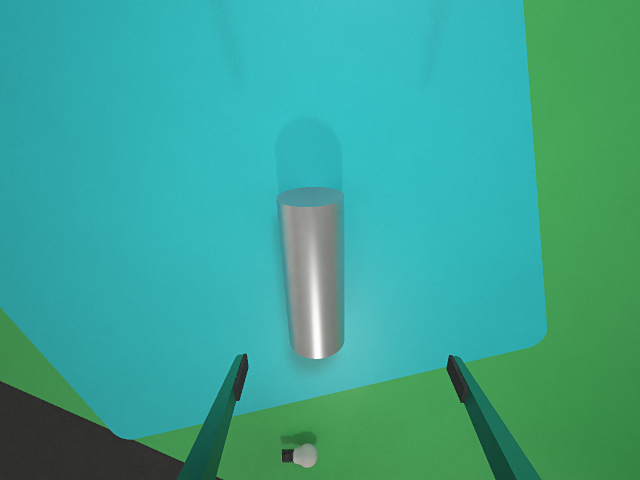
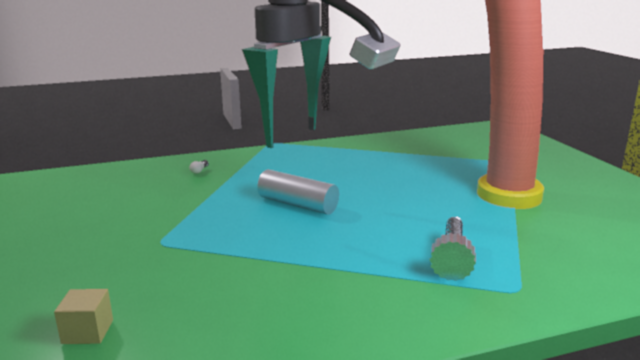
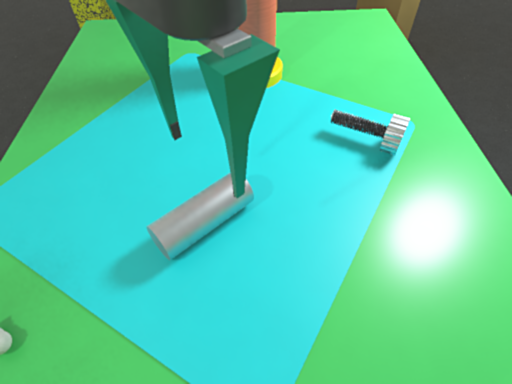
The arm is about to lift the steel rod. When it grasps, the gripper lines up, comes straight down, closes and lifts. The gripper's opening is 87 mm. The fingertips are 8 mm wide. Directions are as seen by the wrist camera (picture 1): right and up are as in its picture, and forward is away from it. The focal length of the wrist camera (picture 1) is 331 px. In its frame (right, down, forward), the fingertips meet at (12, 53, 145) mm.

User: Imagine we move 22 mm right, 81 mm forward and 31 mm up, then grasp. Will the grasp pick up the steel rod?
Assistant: No

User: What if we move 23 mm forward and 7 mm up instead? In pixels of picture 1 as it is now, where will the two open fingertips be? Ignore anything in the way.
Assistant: (257, 330) and (429, 331)

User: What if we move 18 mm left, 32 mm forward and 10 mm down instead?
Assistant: (227, 356) and (390, 358)

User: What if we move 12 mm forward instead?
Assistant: (252, 351) and (436, 352)

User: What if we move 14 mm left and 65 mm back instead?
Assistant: (131, 458) and (493, 462)
